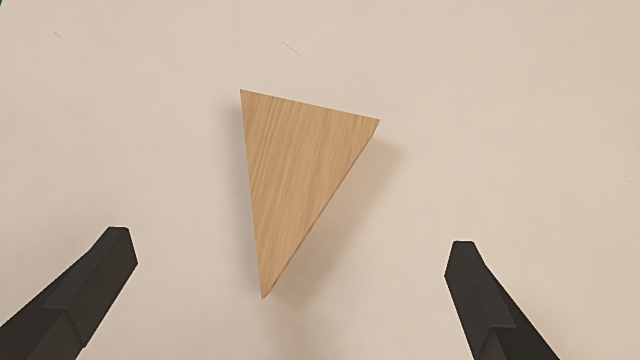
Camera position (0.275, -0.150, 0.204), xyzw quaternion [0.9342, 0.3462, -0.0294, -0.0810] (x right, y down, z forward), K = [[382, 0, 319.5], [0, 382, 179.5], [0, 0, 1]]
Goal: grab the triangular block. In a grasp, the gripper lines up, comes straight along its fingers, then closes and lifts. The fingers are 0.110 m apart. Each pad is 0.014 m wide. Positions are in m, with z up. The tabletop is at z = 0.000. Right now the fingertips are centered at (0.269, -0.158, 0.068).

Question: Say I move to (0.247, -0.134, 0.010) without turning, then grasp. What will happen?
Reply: It's held firmly, and lifts cleanly.

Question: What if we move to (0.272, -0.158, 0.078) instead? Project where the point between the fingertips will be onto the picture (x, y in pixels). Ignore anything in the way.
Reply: (295, 259)

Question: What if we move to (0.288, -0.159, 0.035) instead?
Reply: (329, 282)

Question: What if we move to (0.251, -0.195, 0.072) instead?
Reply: (174, 303)

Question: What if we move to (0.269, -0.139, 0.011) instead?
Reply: (324, 220)
